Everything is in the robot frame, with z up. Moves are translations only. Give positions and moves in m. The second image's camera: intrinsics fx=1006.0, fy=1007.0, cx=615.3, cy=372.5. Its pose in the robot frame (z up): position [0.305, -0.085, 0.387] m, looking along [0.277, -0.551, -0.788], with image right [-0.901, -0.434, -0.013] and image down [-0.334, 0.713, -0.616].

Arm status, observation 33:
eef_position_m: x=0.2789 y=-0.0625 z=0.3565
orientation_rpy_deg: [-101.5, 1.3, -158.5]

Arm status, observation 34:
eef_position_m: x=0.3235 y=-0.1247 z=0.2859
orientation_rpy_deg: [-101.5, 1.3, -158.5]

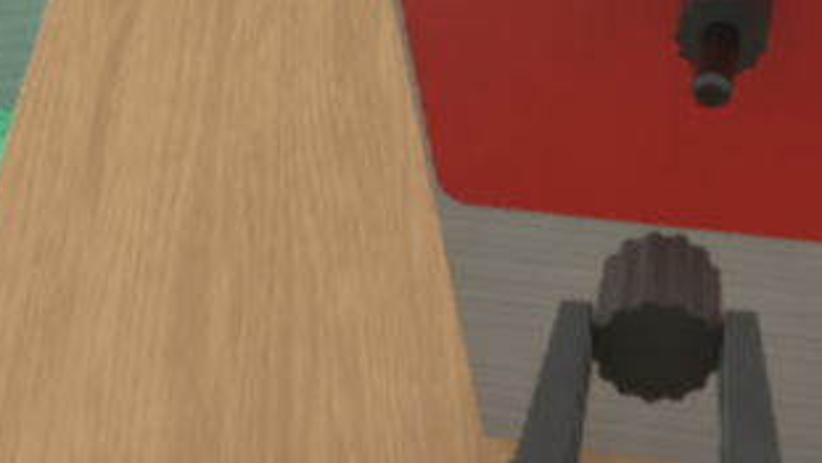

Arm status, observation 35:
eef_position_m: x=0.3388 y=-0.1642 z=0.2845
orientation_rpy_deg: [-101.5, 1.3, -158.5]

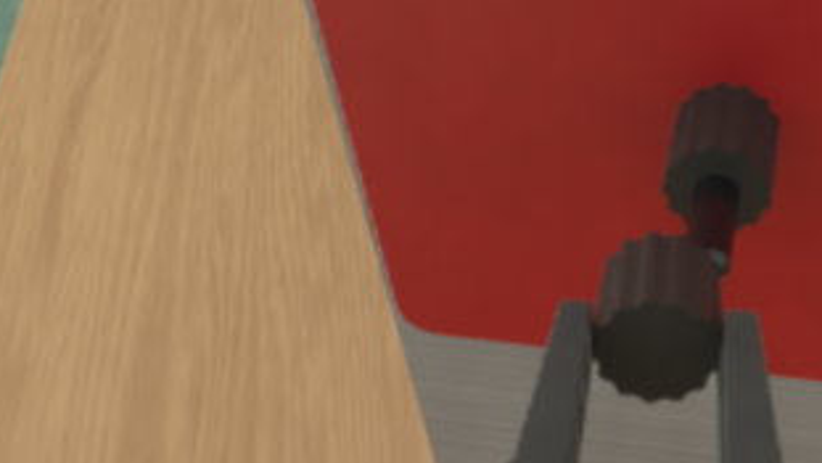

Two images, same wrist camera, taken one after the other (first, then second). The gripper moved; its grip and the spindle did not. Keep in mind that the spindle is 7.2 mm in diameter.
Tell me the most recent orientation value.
[-101.5, 1.3, -158.5]
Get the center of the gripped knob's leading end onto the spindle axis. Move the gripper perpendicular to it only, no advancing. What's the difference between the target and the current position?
x=-0.0056 y=-0.0016 z=0.0002
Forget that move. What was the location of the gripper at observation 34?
x=0.3235 y=-0.1247 z=0.2859
